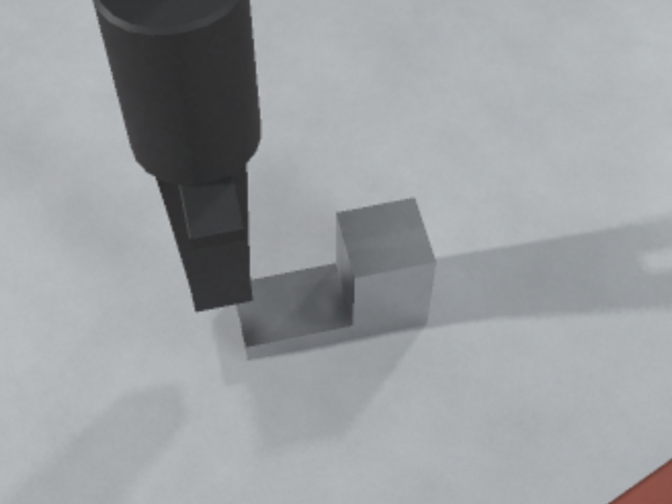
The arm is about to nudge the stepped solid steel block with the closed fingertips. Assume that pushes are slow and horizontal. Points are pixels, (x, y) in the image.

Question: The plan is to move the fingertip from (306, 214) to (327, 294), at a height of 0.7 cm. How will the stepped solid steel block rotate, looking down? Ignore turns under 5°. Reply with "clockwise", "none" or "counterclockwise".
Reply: counterclockwise
